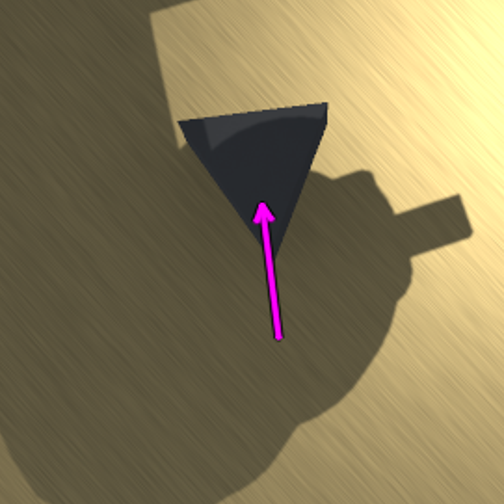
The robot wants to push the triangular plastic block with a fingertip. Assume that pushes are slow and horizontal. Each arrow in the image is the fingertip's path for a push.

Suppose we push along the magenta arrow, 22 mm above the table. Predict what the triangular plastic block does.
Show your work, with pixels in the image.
The push goes from (278, 337) to (262, 205).
In the image, it goes mostly up.
The center of mass is at (260, 167).
The push's line passes through the center of mass.
Pushing up, through the center of mass, slides it with almost no turn.
Answer: It slides along with almost no turn.
